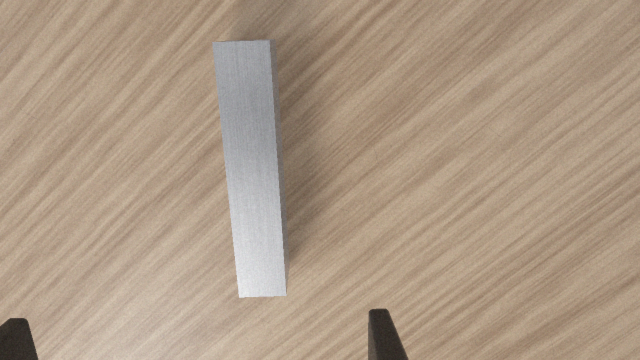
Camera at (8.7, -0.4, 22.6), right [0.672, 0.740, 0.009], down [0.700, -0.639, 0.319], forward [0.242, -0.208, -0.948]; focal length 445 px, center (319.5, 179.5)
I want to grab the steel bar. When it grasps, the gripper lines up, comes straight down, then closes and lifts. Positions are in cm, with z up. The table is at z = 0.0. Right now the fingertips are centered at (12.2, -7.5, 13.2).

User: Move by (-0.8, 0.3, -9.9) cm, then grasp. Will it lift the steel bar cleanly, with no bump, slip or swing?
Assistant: No

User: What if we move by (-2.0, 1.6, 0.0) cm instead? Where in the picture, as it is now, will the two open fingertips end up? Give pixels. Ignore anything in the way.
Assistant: (2, 252) and (362, 243)

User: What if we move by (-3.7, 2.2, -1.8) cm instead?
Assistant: (10, 161) and (333, 153)
